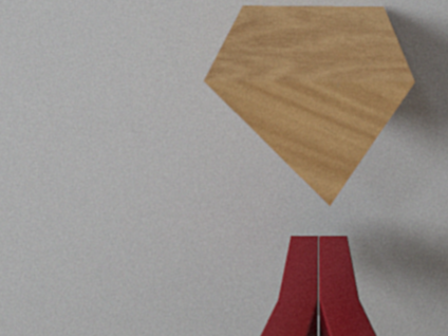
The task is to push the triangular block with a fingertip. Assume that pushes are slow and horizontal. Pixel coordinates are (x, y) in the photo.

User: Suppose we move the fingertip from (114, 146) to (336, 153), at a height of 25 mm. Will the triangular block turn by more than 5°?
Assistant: Yes

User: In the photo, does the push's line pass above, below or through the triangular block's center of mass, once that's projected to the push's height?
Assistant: Below it

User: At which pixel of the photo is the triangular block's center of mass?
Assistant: (317, 76)
